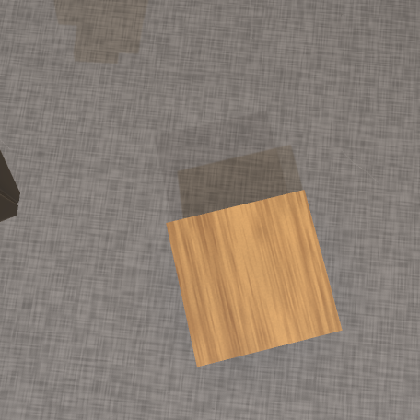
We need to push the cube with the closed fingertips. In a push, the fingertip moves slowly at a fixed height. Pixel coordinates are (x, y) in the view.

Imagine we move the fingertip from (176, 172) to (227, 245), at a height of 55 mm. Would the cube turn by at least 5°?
No.
